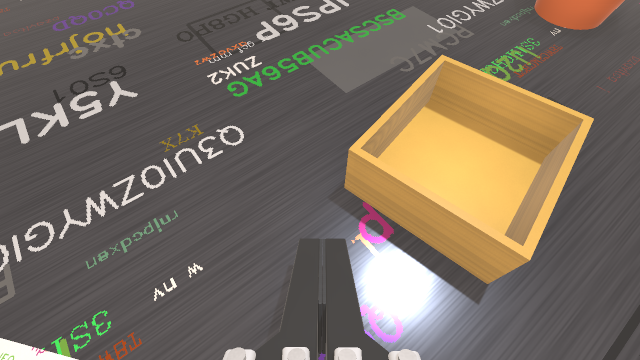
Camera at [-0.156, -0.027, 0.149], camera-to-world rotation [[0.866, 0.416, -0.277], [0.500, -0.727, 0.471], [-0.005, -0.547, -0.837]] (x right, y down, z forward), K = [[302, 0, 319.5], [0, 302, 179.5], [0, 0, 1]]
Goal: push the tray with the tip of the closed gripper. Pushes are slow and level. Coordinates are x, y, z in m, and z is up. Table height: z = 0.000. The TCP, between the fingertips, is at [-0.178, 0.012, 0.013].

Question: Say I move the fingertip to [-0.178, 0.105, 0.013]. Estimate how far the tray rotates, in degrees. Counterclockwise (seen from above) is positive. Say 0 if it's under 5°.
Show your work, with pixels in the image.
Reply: The push goes from [322, 259] to [398, 128].
In the image, it goes mostly up.
The center of mass is at [458, 160].
The push's line passes left of the center of mass.
Pushing up, left of the center of mass, turns it clockwise.
Answer: -39

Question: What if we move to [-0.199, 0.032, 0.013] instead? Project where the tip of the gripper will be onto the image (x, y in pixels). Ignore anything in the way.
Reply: [305, 206]

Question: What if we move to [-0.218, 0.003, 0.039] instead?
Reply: [225, 208]
